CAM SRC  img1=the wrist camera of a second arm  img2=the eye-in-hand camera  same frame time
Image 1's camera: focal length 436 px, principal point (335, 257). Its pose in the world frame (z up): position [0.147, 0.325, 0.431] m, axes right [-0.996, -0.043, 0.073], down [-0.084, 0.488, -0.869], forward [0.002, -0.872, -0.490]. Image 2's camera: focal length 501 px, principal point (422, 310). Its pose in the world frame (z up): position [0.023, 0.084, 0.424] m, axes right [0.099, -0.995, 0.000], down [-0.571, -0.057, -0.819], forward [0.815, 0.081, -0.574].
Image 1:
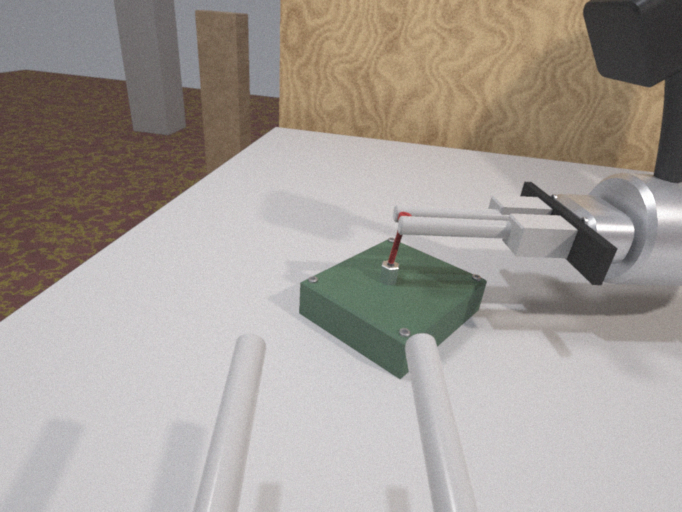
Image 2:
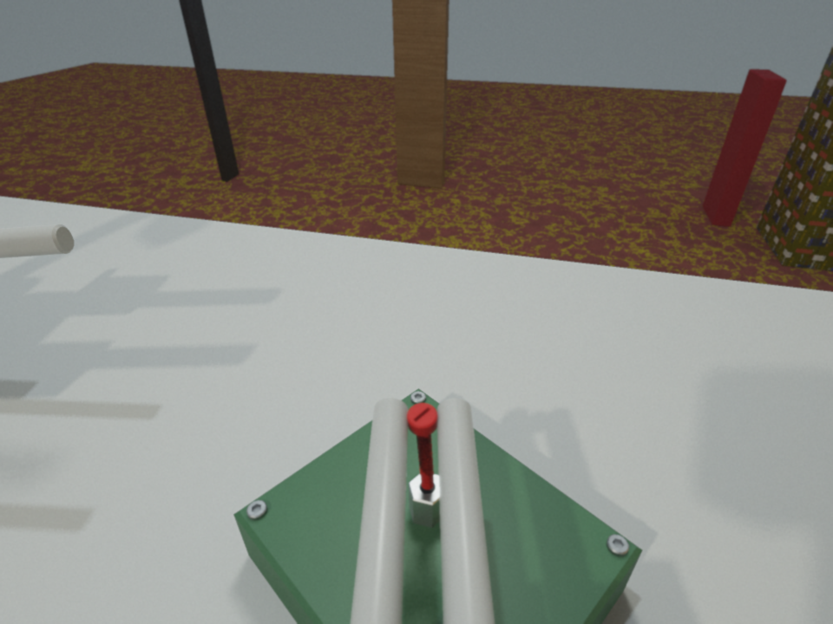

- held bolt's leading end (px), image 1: (390, 262)
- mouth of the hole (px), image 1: (390, 264)
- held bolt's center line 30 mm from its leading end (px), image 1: (404, 219)
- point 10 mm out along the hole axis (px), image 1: (392, 250)
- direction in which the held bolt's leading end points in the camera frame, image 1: [-0.19, 0.83, 0.52]
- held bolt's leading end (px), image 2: (427, 483)
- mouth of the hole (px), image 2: (427, 486)
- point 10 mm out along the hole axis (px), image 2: (427, 465)
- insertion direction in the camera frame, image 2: [0.00, 0.82, 0.57]
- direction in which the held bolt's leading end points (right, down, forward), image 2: [0.05, 0.75, 0.66]
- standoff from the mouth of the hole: 1 mm
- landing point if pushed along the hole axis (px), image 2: (427, 486)
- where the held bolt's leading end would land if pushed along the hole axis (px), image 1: (390, 264)

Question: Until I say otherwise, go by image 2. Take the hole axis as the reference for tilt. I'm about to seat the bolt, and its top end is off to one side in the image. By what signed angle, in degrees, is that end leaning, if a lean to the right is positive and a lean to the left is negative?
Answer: -3°

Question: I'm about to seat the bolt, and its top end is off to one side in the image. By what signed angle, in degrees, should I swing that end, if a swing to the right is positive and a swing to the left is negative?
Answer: 3°

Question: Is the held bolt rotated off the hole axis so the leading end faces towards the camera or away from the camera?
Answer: away

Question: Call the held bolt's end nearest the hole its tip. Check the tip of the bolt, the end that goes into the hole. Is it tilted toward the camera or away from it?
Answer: Away from it

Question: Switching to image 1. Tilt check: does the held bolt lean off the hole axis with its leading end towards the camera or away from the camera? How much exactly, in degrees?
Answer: away, 1°

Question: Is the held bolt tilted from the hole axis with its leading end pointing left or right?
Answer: left

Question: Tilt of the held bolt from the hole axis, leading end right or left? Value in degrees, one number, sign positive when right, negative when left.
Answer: -7
